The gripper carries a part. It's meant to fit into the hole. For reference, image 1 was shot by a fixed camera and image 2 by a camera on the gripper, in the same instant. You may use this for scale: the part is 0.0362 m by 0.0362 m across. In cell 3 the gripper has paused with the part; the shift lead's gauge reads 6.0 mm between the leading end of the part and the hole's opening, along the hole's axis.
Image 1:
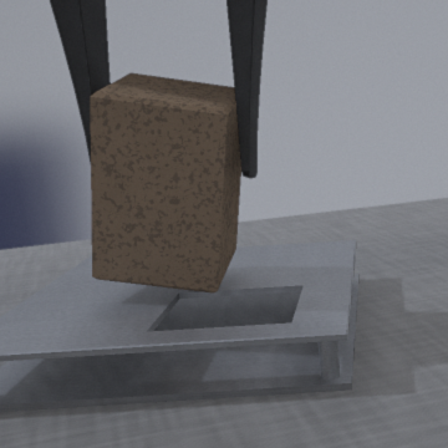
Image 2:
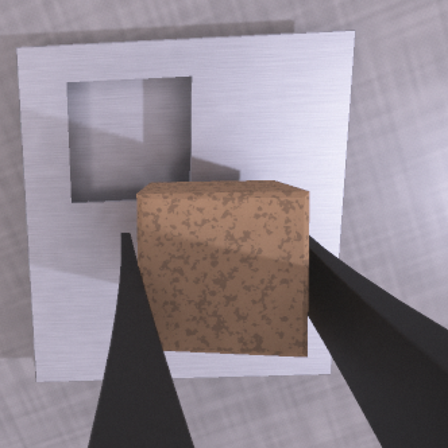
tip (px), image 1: (169, 265)
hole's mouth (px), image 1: (231, 306)
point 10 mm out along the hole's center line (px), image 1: (227, 272)
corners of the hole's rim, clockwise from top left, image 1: (178, 292), (303, 285), (291, 322), (146, 331)
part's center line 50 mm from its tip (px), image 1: (173, 106)
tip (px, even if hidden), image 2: (210, 239)
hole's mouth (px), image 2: (129, 141)
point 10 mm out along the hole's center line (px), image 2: (133, 145)
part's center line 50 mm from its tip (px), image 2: (219, 271)
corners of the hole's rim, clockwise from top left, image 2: (66, 82), (192, 76), (190, 198), (71, 203)
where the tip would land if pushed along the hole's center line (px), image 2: (206, 234)
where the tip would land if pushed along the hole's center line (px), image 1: (171, 283)
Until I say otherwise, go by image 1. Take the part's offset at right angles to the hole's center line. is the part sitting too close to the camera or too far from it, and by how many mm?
too far from the camera, 35.3 mm
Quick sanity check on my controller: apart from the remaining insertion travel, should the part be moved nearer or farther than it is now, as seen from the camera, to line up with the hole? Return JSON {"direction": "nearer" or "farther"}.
{"direction": "nearer"}
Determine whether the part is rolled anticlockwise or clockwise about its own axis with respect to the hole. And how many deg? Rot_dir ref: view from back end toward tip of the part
0 deg
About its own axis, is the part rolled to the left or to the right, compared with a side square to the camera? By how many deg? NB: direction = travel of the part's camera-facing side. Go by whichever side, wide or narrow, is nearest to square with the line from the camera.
left, 12 deg
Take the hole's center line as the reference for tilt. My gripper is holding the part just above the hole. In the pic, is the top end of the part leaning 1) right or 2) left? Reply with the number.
1
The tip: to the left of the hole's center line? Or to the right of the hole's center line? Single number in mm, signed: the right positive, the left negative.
-16.2
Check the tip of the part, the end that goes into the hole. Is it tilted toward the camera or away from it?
Away from it
